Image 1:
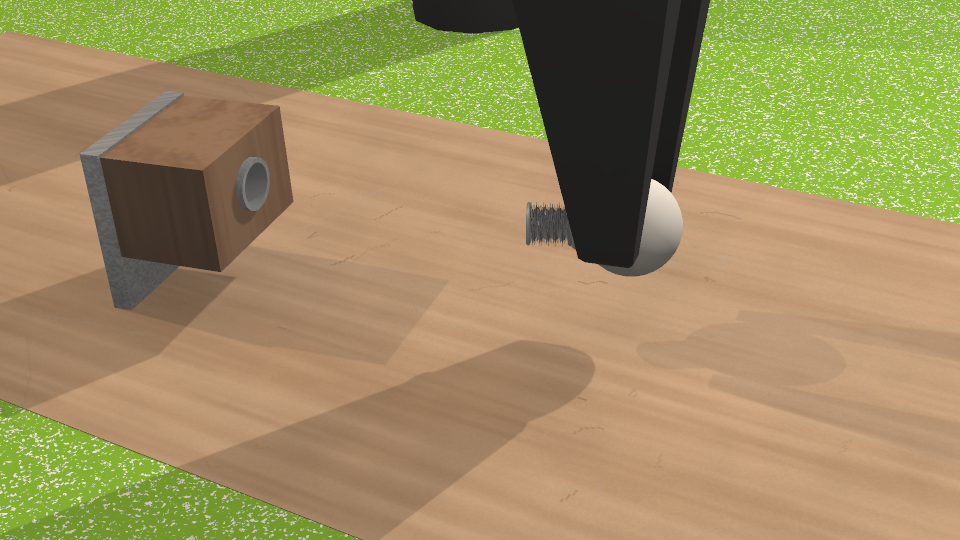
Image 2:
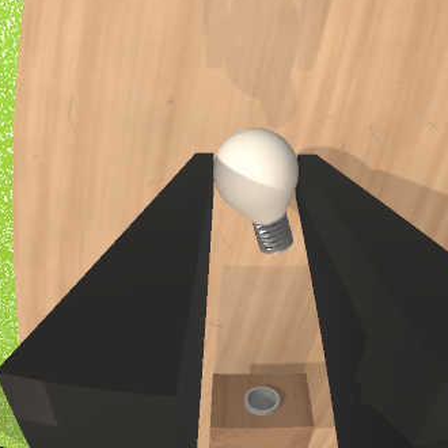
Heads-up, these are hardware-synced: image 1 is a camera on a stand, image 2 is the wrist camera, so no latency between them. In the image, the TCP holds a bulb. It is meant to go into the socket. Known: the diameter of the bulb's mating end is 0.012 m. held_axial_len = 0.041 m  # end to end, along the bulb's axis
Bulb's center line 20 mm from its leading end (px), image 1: [602, 225]
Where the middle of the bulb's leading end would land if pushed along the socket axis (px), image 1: [257, 188]
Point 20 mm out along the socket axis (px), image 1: [319, 192]
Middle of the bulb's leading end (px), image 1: [526, 223]
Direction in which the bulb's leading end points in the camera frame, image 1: [-1.00, -0.02, 0.07]
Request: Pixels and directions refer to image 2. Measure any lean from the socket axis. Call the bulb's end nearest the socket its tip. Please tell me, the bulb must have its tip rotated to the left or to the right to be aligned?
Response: To the left.
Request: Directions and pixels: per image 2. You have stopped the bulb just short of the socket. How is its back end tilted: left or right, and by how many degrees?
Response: Left, 17°
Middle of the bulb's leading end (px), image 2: [276, 244]
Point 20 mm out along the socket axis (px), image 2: [265, 370]
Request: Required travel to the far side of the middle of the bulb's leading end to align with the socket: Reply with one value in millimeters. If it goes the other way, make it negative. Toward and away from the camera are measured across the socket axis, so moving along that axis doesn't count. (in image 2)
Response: -1.6
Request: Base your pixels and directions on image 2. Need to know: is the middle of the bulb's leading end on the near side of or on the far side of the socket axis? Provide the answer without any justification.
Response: Far side
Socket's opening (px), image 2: [262, 399]
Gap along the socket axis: 81.1 mm
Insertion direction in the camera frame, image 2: [0.00, 0.95, 0.30]
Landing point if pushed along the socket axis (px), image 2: [261, 396]
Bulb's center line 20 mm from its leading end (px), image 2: [261, 192]
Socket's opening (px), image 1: [256, 184]
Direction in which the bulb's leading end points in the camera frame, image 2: [0.29, 0.93, 0.23]
